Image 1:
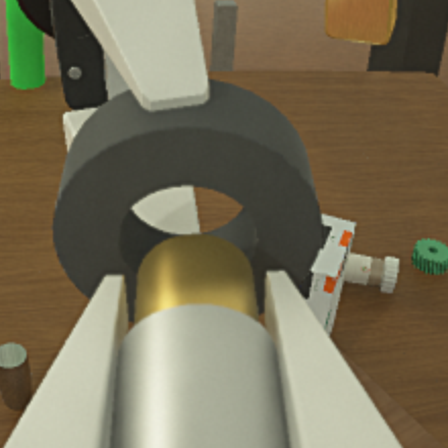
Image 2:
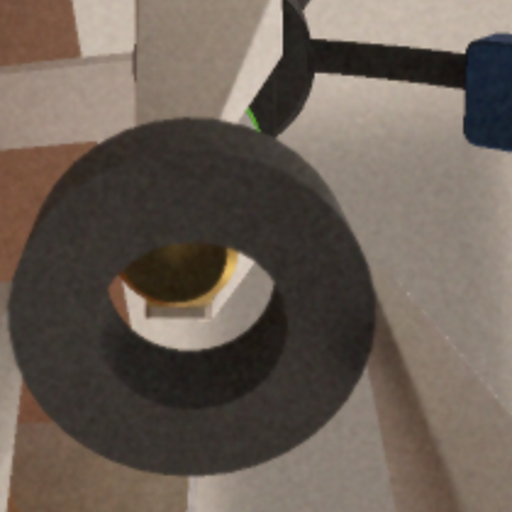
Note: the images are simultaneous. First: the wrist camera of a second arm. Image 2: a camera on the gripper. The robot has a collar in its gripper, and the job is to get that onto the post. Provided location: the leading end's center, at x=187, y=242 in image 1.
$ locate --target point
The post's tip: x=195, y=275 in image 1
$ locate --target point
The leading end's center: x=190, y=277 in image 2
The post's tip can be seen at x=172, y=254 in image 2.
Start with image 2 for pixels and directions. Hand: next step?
Tilt the collar's tail end 6 degrees left, pivoting on its leading end. Move the collar 4.3 mm left. Then slide it straight on.

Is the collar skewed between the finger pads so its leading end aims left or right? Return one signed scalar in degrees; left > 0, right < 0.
0
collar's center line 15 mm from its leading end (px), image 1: x=187, y=200
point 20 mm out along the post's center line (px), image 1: x=193, y=224
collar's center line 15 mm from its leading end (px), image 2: x=192, y=314
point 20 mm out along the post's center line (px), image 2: x=159, y=301
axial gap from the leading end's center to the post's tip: 6.9 mm
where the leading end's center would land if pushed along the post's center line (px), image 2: x=194, y=261
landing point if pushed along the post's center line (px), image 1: x=187, y=260
